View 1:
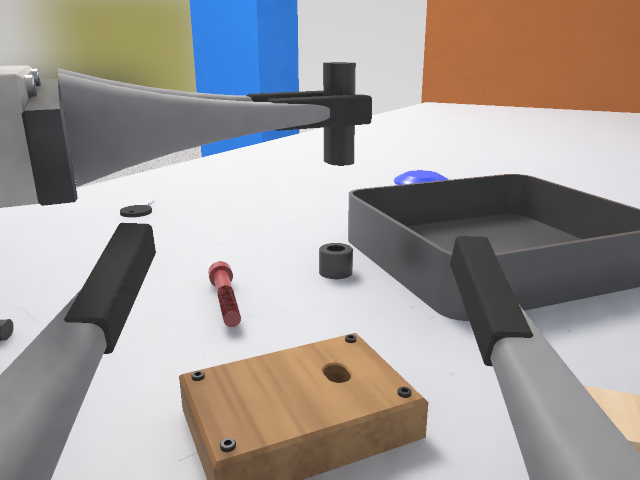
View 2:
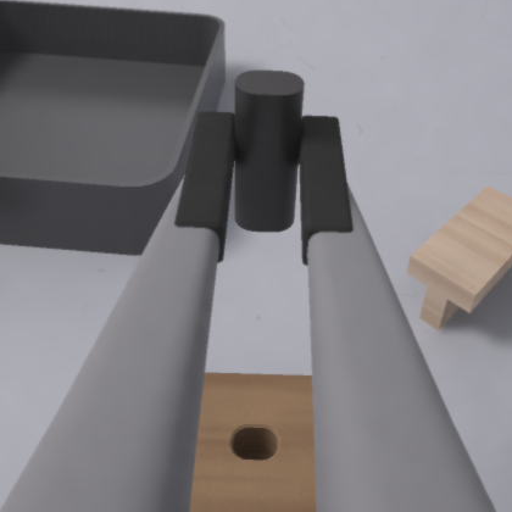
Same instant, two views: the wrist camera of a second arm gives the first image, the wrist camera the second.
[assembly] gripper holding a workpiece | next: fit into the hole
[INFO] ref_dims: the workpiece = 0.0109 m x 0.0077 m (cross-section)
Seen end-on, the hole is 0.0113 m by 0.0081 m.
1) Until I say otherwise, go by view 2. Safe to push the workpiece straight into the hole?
Yes. It's lined up and straight, so slide it straight in.
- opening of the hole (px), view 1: [336, 372]
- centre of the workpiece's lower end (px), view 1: [338, 162]
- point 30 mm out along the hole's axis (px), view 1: [337, 292]
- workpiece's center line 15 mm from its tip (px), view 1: [339, 110]
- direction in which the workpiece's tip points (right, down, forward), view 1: [0.01, 0.94, 0.34]
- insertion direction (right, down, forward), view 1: [0.00, 0.94, 0.34]
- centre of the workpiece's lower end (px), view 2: [264, 217]
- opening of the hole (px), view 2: [255, 442]
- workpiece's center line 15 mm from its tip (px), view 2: [267, 150]
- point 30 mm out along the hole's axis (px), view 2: [258, 365]
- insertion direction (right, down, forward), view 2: [-0.05, 0.83, 0.55]
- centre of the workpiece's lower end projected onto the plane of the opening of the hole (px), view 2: [255, 442]
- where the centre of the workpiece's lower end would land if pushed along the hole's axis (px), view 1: [336, 372]
